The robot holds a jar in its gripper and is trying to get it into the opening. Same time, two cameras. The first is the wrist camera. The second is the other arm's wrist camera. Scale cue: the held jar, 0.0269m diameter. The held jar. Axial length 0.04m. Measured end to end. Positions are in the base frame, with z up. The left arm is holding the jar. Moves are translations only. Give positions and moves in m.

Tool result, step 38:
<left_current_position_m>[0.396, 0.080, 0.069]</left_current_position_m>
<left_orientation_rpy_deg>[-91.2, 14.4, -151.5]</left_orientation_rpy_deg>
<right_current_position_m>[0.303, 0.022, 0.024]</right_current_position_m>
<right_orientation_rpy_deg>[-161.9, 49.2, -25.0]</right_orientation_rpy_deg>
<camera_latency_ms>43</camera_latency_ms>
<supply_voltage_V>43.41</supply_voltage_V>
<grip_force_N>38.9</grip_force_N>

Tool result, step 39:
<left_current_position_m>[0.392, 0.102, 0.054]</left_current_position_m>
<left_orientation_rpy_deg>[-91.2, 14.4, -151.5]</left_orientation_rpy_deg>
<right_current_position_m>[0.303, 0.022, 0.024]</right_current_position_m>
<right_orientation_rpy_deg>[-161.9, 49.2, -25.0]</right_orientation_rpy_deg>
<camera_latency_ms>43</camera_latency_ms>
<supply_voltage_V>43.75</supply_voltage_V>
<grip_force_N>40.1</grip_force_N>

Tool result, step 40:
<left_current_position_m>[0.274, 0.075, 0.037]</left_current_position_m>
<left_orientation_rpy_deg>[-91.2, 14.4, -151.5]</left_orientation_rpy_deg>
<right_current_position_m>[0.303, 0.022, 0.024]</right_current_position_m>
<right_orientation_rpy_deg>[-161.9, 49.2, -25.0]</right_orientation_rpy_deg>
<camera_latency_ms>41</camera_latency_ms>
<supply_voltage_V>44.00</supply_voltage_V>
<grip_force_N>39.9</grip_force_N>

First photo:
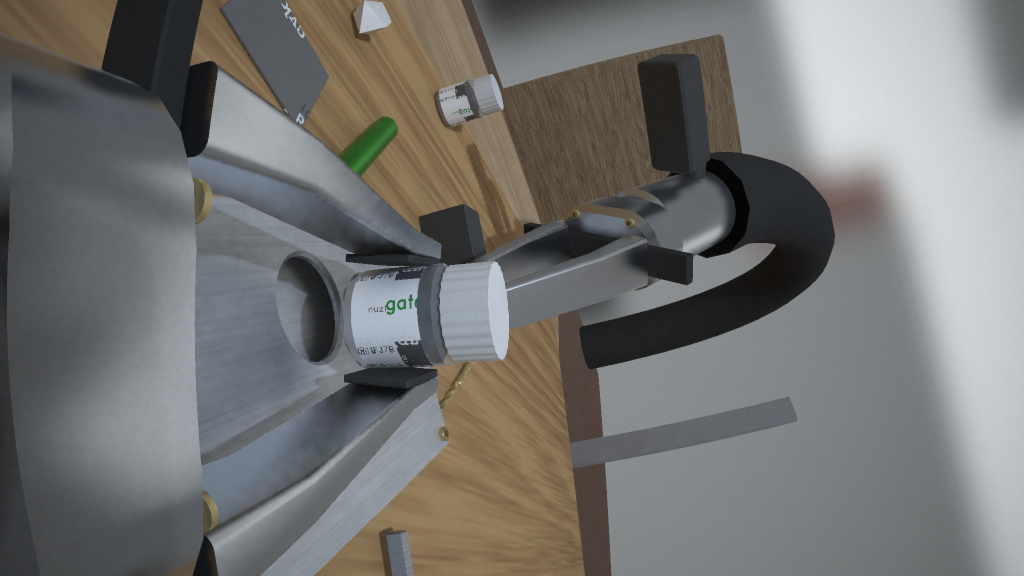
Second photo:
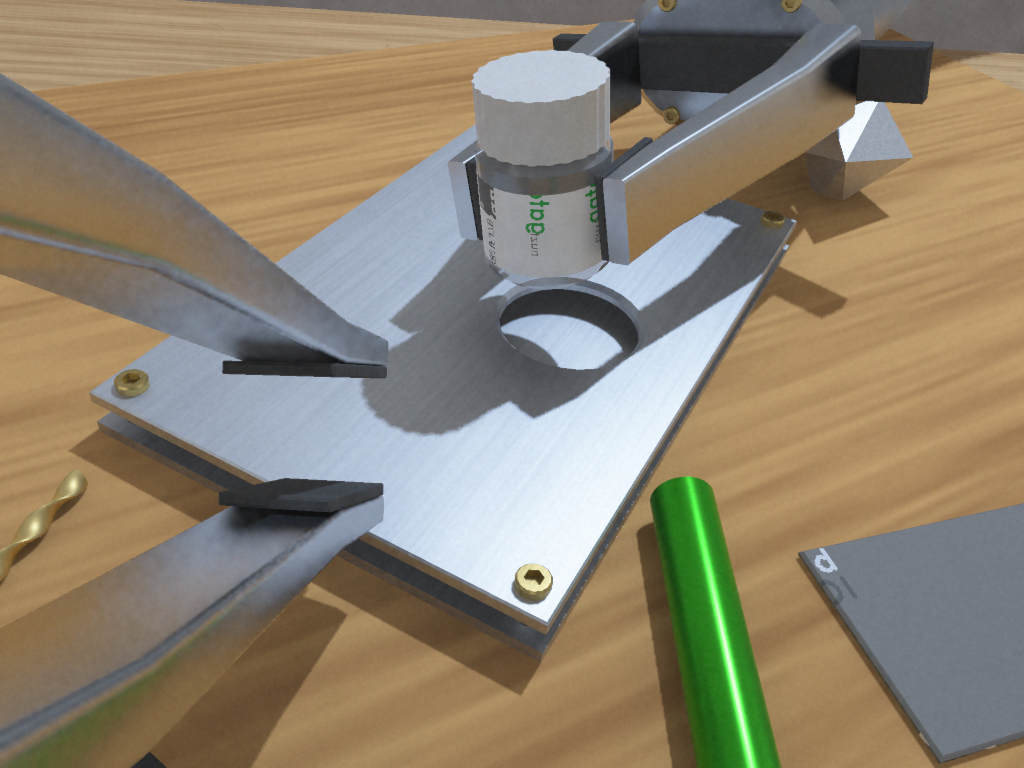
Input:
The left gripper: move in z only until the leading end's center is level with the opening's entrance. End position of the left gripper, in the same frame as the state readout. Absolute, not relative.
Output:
[0.274, 0.075, 0.023]
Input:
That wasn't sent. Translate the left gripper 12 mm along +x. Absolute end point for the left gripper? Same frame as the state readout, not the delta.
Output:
[0.286, 0.075, 0.037]
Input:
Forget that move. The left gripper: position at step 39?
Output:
[0.392, 0.102, 0.054]
